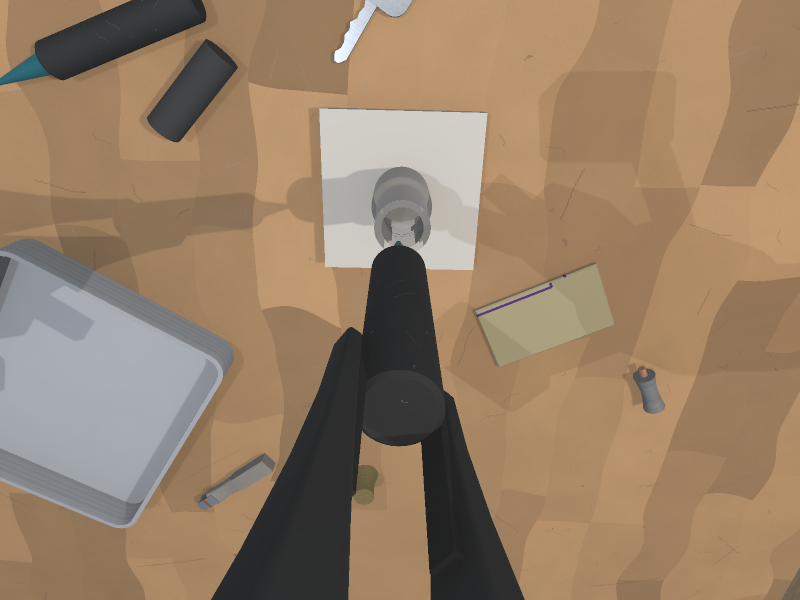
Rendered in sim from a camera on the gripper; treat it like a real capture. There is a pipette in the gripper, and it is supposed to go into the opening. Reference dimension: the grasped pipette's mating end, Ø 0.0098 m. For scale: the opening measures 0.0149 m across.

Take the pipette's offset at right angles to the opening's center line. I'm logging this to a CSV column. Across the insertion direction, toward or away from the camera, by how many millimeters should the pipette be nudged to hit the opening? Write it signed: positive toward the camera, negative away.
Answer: 1.8
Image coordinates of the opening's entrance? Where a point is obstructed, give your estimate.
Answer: (402, 228)
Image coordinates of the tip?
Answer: (398, 243)
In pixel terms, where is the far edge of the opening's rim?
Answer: (402, 248)
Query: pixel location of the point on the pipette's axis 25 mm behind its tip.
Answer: (398, 270)
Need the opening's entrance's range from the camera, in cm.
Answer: 17.9 cm
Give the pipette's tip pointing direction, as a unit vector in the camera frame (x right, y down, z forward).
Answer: [0.00, -0.41, 0.91]
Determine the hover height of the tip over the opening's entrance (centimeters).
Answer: 1.20
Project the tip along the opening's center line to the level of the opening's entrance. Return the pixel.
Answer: (398, 233)
